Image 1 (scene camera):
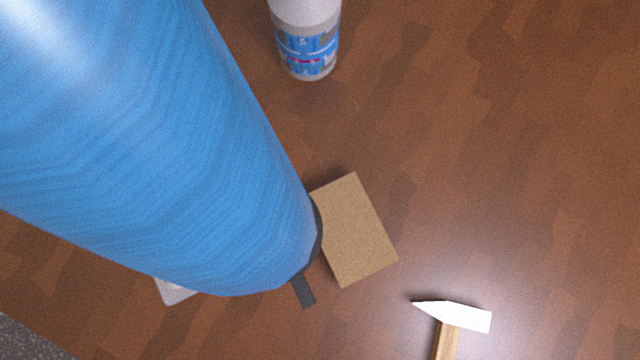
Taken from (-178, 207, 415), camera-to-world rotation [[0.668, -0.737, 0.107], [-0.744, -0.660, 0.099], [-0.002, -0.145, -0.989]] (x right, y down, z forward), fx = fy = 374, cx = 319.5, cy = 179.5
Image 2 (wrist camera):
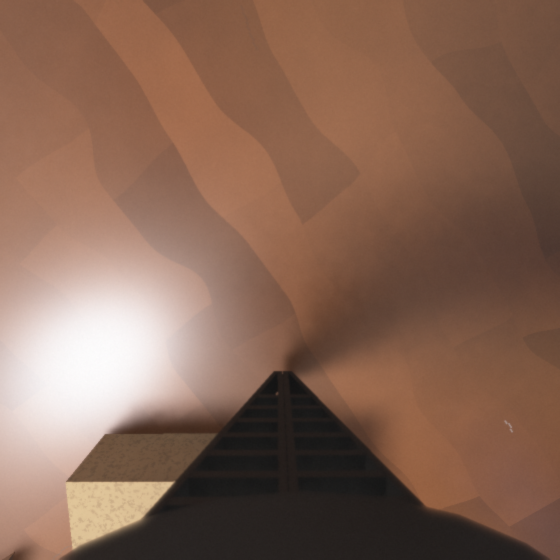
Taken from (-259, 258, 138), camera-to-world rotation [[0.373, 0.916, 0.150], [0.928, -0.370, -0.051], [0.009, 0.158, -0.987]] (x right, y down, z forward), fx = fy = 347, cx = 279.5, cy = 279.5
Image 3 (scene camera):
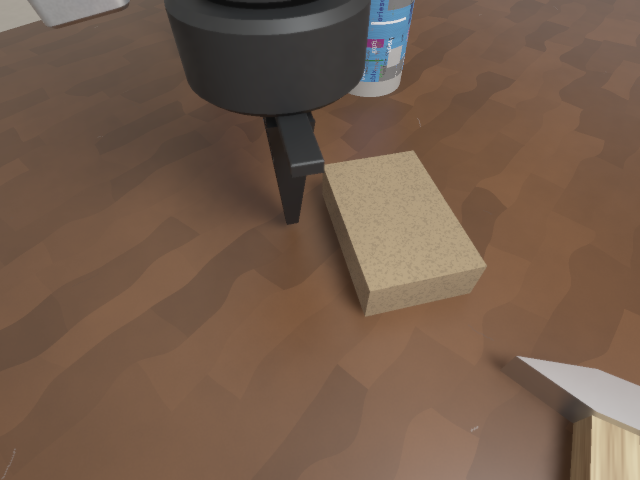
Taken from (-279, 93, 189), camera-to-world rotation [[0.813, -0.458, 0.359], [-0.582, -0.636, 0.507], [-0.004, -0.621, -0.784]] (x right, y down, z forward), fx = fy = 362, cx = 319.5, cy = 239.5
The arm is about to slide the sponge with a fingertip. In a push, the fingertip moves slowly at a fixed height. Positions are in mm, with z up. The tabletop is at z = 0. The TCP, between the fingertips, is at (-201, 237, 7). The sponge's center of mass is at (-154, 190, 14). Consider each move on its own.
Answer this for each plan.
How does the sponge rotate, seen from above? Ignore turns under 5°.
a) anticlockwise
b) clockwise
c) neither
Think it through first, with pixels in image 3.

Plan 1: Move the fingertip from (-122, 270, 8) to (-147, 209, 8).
Center of mass: (391, 224)
Path: (351, 150) to (379, 209)
Looking along the push, its line passes 1 mm right of the center of mass.
That leaves almost no lever to turn it.
Answer: c

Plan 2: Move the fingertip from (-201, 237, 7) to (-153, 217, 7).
Center of mass: (391, 224)
Path: (291, 220) to (364, 206)
Looking along the push, its line passes 26 mm left of the center of mass.
Pushing on the left turns it clockwise.
Answer: b

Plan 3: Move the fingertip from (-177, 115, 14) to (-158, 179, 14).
Center of mass: (391, 224)
Path: (459, 334) to (398, 238)
Looking along the push, its line passes 1 mm left of the center of mass.
That leaves almost no lever to turn it.
Answer: c
